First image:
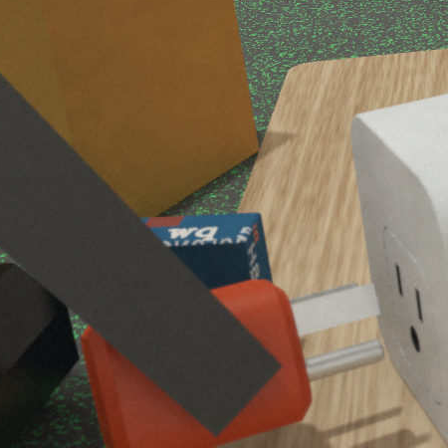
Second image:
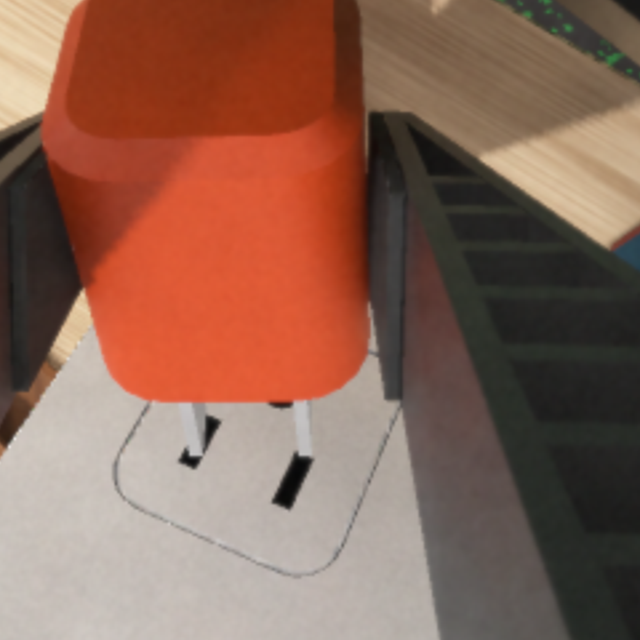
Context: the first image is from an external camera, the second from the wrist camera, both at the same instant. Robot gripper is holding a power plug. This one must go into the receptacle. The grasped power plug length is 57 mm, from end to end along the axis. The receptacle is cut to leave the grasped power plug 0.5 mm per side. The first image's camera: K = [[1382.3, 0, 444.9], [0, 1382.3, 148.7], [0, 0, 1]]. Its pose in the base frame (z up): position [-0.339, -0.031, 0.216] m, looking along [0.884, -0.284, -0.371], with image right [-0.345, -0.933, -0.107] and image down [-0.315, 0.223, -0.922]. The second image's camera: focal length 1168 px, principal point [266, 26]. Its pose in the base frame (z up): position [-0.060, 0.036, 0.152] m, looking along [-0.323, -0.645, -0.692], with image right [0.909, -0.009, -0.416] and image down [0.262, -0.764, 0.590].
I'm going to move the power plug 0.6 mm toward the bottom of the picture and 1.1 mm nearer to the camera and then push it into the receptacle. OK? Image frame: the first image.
Not yet. That move goes the wrong way. Swing the power plug's tail end 4 degrees further from the camera, pivoting on its tip. Roll it 23 degrees clockwise, as seen from its tail end. Move the power plug 0.6 mm toward the bottom of the picture and 1.1 mm further from the camera. Then slide it straight in.
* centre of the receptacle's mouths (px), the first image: [411, 314]
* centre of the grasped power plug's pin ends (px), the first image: [374, 321]
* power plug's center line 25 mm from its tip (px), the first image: [257, 354]
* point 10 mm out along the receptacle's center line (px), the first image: [366, 327]
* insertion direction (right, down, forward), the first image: [0.93, -0.22, 0.28]
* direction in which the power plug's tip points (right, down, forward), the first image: [0.91, -0.21, 0.34]
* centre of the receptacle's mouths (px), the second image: [263, 426]
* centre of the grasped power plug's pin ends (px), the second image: [253, 394]
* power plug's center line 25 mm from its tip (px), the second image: [235, 264]
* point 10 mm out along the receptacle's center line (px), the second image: [262, 381]
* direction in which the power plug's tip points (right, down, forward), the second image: [0.07, 0.76, 0.64]
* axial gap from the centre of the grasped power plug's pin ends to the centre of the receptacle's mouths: 8.3 mm
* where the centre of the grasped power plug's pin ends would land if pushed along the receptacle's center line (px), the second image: [254, 431]
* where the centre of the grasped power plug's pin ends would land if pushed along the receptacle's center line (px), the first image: [412, 311]
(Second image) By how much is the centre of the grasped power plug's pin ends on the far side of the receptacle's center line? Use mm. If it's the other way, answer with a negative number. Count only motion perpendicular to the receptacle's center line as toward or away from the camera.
-0.7
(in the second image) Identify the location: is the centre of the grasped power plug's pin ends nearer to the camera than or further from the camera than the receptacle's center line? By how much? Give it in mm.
0.7 mm nearer
